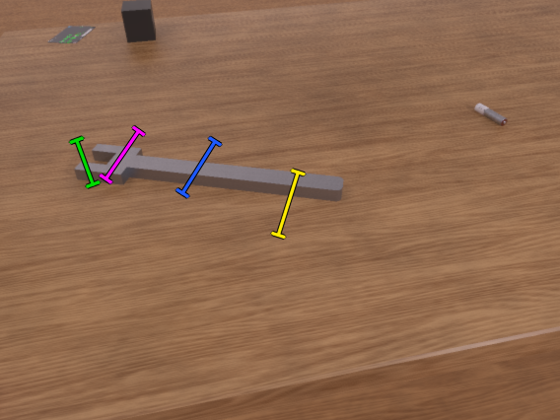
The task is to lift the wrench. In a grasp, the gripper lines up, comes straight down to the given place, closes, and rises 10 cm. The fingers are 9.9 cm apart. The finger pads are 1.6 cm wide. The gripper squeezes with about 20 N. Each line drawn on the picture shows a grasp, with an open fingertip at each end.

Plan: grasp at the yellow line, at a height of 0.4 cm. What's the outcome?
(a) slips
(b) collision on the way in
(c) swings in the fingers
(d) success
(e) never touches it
c
